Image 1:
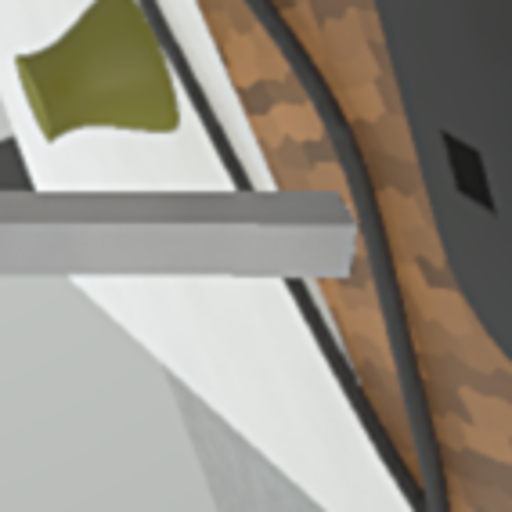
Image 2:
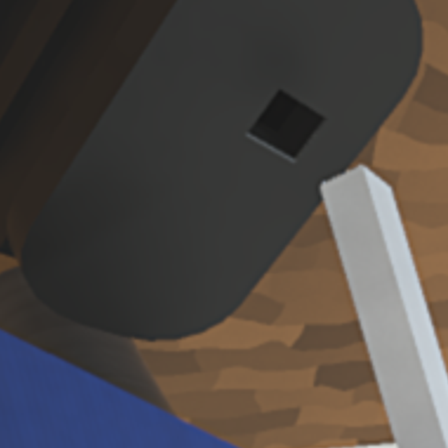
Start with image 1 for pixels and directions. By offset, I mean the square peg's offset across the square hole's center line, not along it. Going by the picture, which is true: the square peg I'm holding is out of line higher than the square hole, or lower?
lower
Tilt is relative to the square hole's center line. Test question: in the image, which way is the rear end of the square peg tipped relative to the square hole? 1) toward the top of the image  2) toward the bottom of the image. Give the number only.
1
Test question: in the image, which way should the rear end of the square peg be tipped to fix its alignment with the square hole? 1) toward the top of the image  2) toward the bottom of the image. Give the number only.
2
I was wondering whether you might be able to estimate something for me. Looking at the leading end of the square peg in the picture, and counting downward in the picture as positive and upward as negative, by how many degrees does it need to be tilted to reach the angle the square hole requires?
-20°
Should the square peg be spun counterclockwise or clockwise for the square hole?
Counterclockwise
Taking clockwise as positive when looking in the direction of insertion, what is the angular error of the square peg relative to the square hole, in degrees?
11°
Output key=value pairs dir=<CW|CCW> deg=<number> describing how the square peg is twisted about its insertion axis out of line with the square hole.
dir=CW deg=11
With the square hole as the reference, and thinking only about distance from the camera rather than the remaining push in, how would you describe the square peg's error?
Further from the camera than the target
